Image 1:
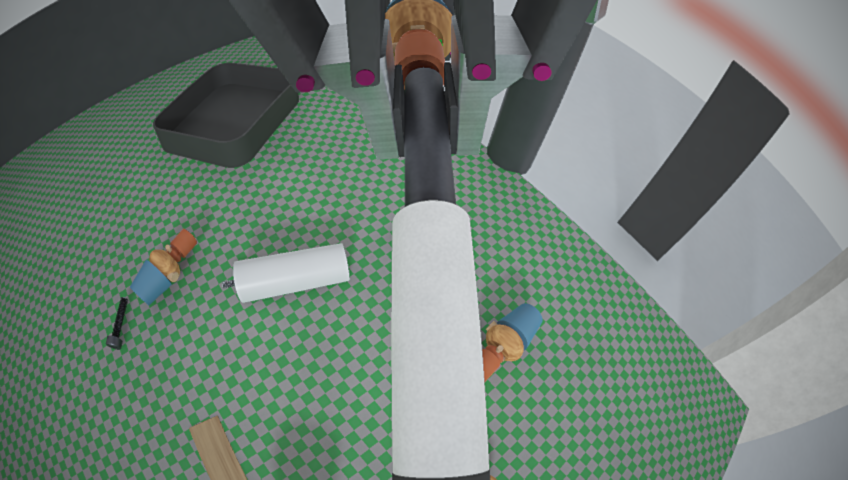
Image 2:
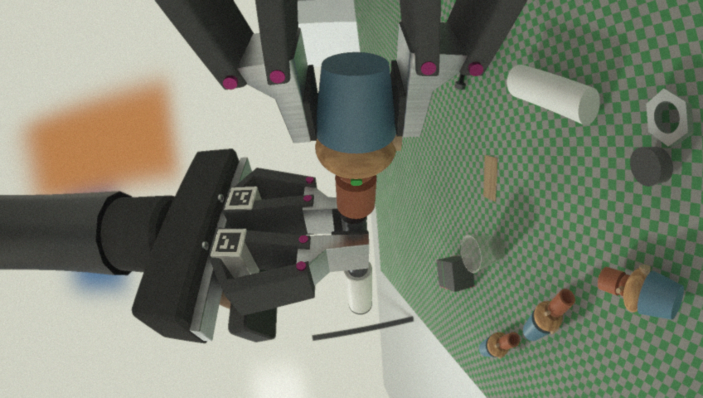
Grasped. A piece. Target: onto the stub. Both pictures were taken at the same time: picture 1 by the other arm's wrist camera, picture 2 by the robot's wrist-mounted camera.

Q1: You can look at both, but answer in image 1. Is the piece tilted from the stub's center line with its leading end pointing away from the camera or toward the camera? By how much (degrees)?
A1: toward, 2.4°
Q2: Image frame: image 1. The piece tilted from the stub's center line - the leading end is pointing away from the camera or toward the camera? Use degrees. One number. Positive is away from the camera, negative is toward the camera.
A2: -2.4
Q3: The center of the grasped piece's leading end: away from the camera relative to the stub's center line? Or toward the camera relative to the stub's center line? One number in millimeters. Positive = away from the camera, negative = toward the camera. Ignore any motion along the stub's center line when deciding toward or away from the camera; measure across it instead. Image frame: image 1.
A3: 1.4
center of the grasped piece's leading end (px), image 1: [420, 76]
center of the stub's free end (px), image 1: [423, 83]
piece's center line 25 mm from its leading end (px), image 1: [418, 44]
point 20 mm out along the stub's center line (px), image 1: [422, 53]
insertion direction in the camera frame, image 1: [0.02, 0.88, -0.48]
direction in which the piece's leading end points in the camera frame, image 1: [0.03, 0.85, -0.52]
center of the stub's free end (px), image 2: [353, 214]
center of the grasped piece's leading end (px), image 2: [355, 204]
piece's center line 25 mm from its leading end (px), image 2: [355, 165]
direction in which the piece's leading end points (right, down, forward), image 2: [0.02, 0.68, 0.74]
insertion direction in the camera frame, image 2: [0.06, 0.67, 0.74]
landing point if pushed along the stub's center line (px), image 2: [356, 212]
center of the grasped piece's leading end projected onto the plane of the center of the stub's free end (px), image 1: [421, 86]
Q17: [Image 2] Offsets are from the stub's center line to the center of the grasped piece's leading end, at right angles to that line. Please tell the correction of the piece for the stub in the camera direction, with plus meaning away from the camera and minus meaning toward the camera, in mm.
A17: -1.0 mm
